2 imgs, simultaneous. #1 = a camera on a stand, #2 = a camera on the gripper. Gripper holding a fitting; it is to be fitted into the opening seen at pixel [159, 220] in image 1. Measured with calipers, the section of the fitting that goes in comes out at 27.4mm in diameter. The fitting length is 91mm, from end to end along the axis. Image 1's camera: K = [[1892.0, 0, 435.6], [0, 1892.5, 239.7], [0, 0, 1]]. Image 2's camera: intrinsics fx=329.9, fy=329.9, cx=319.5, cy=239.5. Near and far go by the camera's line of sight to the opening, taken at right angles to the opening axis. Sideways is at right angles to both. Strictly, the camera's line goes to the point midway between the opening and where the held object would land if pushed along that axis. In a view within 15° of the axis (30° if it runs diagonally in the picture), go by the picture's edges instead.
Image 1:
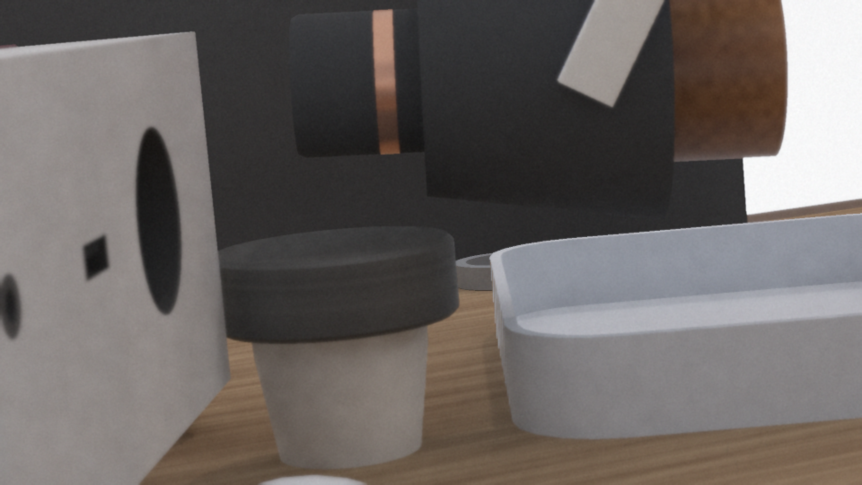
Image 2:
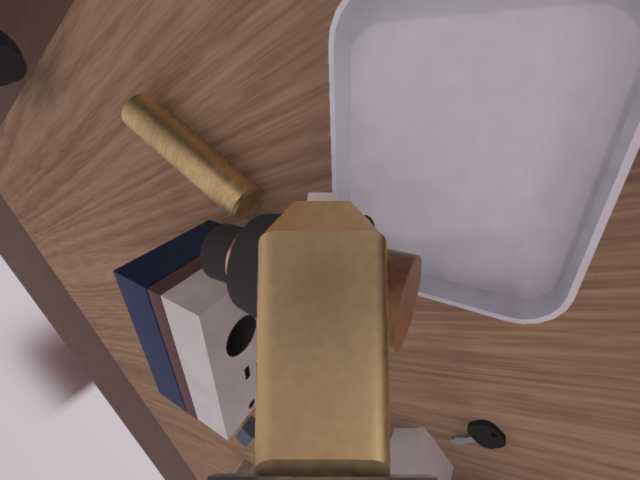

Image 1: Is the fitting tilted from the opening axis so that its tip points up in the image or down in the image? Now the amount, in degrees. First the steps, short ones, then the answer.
Tip at [295, 86]
50 mm back along its center line: [556, 73]
If it were straight, that would be at [556, 64]
The difference has a component of 8.4 px down in the image
At about 5.27 px/mm, that's 8.4 / 5.27 = 1.6 mm
Its rear end leans asin(1.6 / 50) = 2° that way, so its tip points up in the image
Final answer: 2° up
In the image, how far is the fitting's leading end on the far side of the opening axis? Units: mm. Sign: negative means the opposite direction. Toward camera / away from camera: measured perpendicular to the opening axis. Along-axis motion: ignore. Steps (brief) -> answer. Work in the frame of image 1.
Image 1: tip at [295, 86], opening at [159, 220]
Image 2: tip at [220, 251], opening at [242, 335]
Let g be the gap along the axis, d the offset away from image 1's camera, and s the offset downward in image 1
s ≈ -20.7 mm
In image 1 it looks 27.7 mm out along the axis: 0.97 g + 0.23 d + 0.01 s = 27.7
In image 2 it looks -28.7 mm out along the axis: 0.86 g - 0.41 d + 0.3 s = -28.7
Solving: g = 10.5 mm, d = 76.9 mm
Final answer: +76.9
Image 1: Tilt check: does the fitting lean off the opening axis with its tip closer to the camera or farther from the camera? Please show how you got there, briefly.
If it were straight, the fitting would be seen about 81° from end-on
It's seen about 86° from end-on
Its rear end leans 86 - 81 = 5° farther from the camera, so its tip points closer to the camera
Final answer: closer
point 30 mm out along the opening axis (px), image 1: [355, 205]
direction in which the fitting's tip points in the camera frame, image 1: [-1.00, 0.05, 0.00]
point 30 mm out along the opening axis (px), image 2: [279, 355]
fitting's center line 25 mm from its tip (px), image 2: [262, 262]
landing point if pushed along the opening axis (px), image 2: [205, 244]
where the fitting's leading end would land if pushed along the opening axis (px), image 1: [241, 91]
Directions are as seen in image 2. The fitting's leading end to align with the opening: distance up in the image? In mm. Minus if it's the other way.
-36.1
